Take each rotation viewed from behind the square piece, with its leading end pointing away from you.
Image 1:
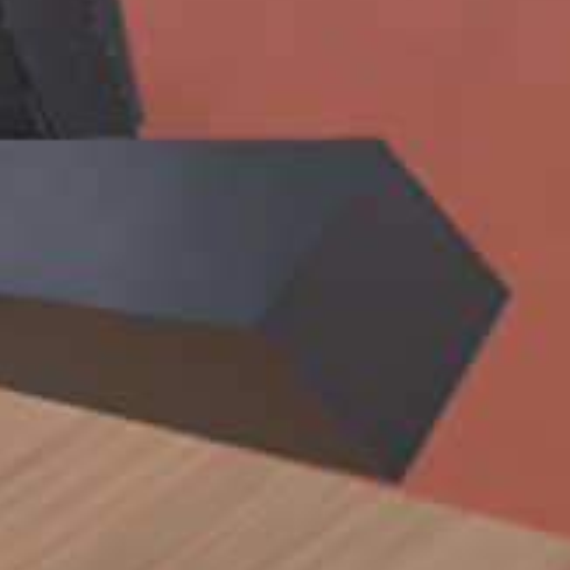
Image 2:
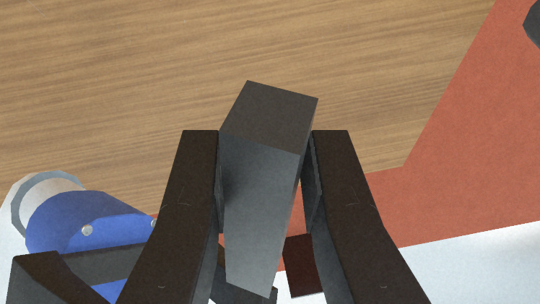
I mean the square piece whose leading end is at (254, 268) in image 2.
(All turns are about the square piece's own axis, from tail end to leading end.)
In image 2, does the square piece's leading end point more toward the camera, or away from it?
Away
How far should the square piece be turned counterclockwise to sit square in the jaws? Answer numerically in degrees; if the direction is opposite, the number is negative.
20
